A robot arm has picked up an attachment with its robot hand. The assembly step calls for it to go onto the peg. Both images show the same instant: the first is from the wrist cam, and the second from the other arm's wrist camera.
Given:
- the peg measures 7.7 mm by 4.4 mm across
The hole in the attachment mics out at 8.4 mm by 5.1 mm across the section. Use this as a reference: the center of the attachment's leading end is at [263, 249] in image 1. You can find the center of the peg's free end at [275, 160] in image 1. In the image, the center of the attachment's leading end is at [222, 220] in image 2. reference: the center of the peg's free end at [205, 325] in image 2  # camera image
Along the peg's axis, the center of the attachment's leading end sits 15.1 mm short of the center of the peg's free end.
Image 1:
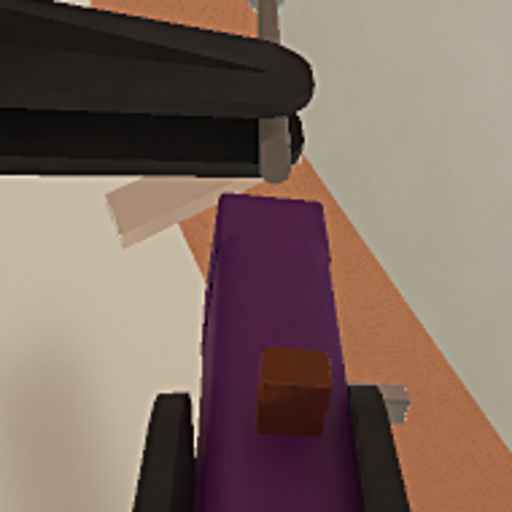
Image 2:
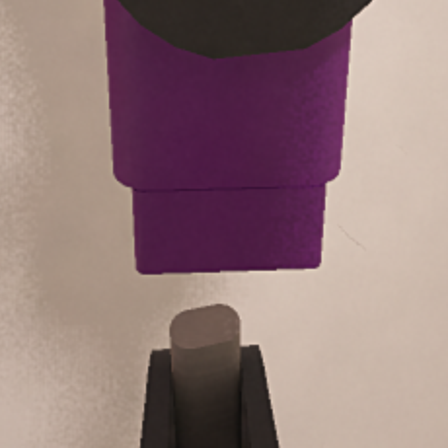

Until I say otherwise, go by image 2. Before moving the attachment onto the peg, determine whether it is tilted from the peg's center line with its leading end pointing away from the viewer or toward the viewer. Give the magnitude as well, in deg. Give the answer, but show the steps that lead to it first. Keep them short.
If it were straight, the attachment would be seen about 49° from end-on
It's seen about 49° from end-on
Its tail end leans 49 - 49 = 0°
=> 0°

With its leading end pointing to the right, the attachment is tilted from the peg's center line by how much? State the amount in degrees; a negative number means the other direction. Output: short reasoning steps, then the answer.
Leading end at [222, 220]
10 mm back along its center line: [223, 128]
If it were straight, that would be at [221, 128]
The difference has a component of 2.5 px to the right
At about 10.97 px/mm, that's 2.5 / 10.97 = 0.2 mm
Its tail end leans asin(0.2 / 10) = 1° that way, so its leading end points to the left
=> -1

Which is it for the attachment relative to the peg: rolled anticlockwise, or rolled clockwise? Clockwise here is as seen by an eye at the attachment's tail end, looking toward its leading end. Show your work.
Across its leading end, its midline runs from [139, 222] to [304, 217]
Matched to the peg, that would run from [140, 232] to [300, 208]
So it's rolled about 9° clockwise
=> Clockwise

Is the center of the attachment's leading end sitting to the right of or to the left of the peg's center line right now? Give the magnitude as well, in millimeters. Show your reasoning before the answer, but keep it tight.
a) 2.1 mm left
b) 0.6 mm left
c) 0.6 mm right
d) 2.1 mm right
Leading end at [222, 220], peg at [205, 325]
Gap along the axis ≈ 15.1 mm
Pushed straight on, it lands at [224, 340]
Its miss has a component of 19.3 px to the right
Scale that way ≈ 9.41 px/mm
Offset = 19.3 / 9.41 = 2.1 mm
=> d

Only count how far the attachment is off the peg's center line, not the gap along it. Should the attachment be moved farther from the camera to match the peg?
Yes
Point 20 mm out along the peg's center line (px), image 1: [281, 269]
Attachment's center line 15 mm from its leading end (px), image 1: [266, 363]
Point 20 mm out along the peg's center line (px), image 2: [200, 165]
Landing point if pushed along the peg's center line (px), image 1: [261, 171]
